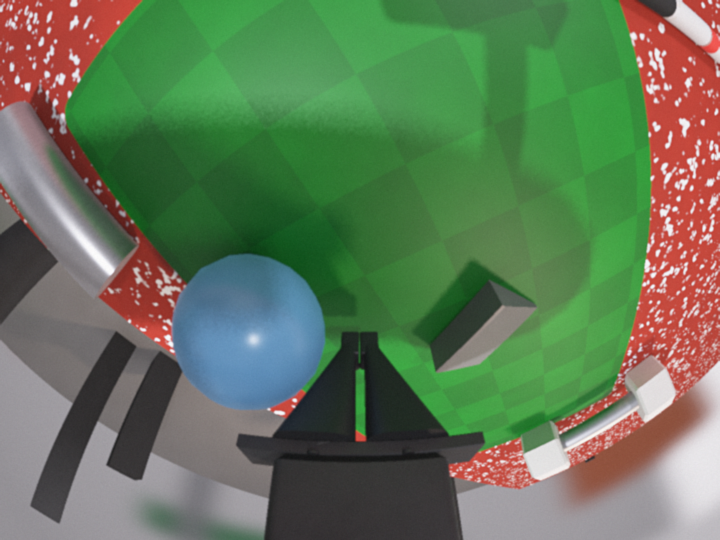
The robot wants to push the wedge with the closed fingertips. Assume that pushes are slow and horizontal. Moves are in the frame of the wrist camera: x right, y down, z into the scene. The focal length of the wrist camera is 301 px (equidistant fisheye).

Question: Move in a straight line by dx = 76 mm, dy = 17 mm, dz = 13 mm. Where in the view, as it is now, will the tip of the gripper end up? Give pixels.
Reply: [485, 358]

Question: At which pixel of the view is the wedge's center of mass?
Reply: [481, 332]

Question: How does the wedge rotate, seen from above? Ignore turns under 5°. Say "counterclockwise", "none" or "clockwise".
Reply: counterclockwise
